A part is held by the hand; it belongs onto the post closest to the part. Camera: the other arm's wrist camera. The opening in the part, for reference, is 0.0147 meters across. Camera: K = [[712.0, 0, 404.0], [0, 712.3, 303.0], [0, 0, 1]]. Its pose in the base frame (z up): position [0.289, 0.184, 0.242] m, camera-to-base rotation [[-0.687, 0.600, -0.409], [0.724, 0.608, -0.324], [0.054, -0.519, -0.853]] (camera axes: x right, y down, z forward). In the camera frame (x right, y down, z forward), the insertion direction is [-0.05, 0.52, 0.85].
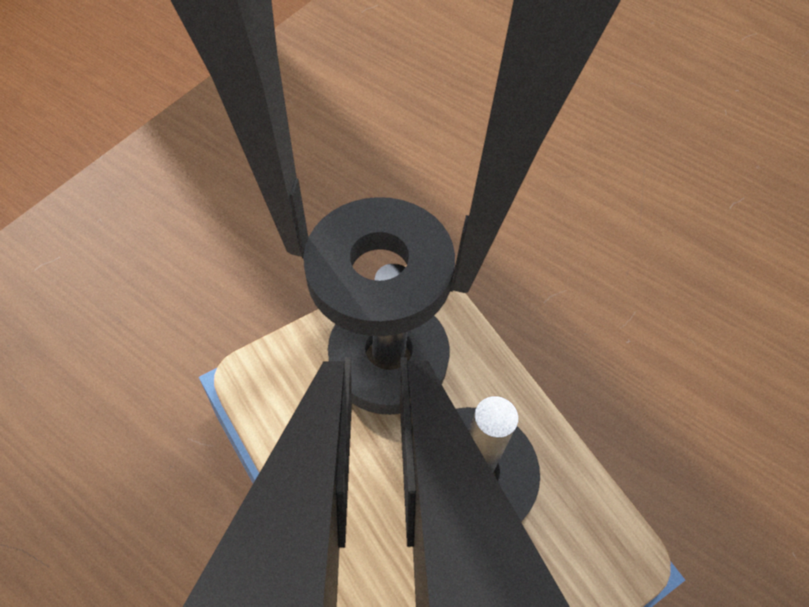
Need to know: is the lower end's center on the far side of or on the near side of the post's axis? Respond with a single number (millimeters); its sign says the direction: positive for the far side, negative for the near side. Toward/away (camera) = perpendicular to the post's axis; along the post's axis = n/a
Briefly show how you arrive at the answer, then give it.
Lower end at [379, 272], post at [394, 279]
Gap along the axis ≈ 2.9 mm
Pushed straight on, it lands at [379, 279]
Its miss has a component of 0.6 px to the near side
Scale that way ≈ 3.21 px/mm
Offset = 0.6 / 3.21 = 0.2 mm
Final answer: -0.2
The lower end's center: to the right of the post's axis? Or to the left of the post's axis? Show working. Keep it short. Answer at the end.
Lower end at [379, 272], post at [394, 279]
Gap along the axis ≈ 2.9 mm
Pushed straight on, it lands at [379, 279]
Its miss has a component of 14.7 px left
Scale that way ≈ 3.84 px/mm
Offset = 14.7 / 3.84 = 3.8 mm
Final answer: left
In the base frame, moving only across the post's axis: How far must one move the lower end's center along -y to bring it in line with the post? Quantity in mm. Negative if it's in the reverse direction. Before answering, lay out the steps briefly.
Move right ≈ 3.8 mm, along [-0.66, 0.75, 0.00]
Move to the far side ≈ 0.2 mm, along [-0.75, -0.66, 0.00]
y: 3.8 × 0.75 + 0.2 × -0.66 = 2.7 mm
Final answer: -2.7
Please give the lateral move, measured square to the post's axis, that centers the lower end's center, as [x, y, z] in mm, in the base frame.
[-2.7, 2.8, 0.0]
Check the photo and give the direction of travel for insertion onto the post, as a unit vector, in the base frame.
[0.00, 0.00, -1.00]
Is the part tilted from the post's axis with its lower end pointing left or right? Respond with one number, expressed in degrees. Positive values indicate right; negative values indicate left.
2
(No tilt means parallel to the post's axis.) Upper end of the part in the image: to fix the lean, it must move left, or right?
right
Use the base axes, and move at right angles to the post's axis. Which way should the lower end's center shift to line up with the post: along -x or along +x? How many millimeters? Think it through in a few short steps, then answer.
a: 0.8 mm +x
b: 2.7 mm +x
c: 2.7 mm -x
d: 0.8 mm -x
Move right ≈ 3.8 mm, along [-0.66, 0.75, 0.00]
Move to the far side ≈ 0.2 mm, along [-0.75, -0.66, 0.00]
x: 3.8 × -0.66 + 0.2 × -0.75 = -2.7 mm
Final answer: c
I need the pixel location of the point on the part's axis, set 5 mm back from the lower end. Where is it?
[379, 261]
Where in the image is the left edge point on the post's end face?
[375, 278]
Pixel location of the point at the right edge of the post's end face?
[413, 280]
